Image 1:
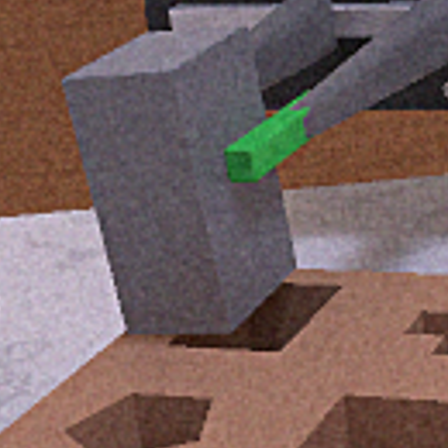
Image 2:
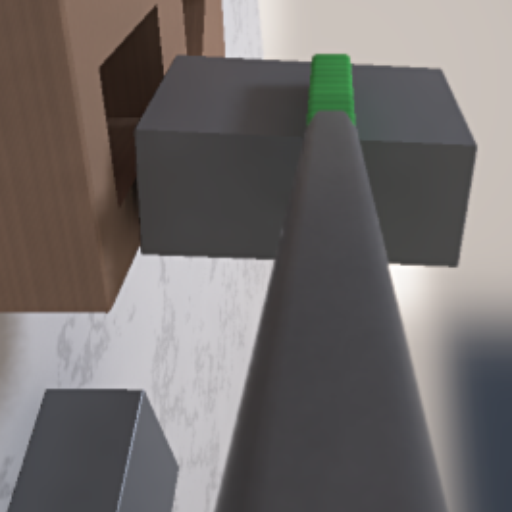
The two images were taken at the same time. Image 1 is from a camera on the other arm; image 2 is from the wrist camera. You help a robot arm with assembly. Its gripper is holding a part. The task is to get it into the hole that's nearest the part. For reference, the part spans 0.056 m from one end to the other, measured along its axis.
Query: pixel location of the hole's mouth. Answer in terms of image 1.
(258, 314)
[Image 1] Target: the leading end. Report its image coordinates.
(215, 300)
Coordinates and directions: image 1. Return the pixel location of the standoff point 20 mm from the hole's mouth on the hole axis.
(245, 227)
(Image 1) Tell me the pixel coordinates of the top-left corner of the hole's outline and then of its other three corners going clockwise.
(166, 346), (240, 281), (344, 285), (279, 352)
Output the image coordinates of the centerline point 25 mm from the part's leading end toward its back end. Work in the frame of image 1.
(190, 192)
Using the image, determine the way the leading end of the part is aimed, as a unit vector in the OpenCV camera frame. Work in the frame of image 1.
[0.14, 0.92, 0.38]
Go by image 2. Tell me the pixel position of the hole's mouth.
(139, 96)
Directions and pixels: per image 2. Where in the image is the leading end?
(159, 145)
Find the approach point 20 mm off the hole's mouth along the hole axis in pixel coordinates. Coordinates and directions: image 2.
(247, 97)
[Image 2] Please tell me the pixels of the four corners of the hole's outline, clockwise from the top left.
(156, 3), (168, 117), (118, 209), (98, 67)
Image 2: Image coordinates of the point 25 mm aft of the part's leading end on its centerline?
(291, 152)
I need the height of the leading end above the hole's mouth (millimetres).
2.8
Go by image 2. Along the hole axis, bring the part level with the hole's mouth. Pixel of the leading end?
(144, 145)
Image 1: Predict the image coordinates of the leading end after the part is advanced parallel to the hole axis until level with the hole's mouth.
(217, 312)
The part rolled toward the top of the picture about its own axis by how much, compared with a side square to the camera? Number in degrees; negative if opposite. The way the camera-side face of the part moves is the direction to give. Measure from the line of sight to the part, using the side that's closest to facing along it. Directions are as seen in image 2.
-28
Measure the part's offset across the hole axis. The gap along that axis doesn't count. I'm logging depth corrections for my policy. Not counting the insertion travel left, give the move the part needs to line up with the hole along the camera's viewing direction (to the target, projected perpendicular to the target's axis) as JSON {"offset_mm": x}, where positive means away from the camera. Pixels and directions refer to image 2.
{"offset_mm": -4.1}
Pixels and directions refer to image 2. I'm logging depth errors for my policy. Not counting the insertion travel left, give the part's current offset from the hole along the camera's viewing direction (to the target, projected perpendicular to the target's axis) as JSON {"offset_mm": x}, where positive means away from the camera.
{"offset_mm": 4.1}
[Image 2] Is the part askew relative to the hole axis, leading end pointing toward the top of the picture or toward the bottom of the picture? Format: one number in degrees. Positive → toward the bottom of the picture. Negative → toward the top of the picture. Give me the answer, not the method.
-2
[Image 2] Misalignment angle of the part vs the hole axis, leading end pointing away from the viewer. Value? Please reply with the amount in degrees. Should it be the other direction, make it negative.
-3
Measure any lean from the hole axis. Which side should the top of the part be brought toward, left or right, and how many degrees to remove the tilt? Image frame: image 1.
Right, 4°
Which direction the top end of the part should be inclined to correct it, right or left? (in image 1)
It should be inclined to the right.
